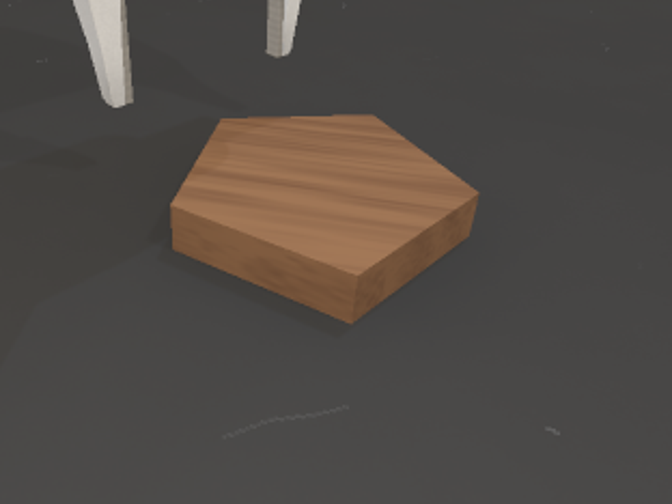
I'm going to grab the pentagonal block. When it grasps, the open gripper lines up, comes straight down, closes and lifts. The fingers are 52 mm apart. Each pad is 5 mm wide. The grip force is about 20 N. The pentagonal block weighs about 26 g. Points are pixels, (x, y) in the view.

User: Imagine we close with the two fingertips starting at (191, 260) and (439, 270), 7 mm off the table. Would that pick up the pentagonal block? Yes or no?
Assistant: No
